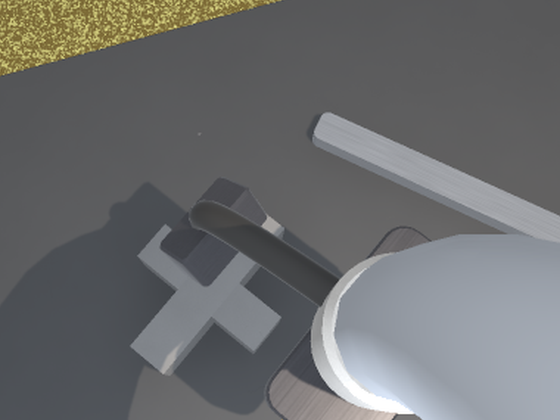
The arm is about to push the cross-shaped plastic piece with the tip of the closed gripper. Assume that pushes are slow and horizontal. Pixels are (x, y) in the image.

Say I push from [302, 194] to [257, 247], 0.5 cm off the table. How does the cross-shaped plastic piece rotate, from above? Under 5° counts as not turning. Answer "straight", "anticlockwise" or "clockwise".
straight
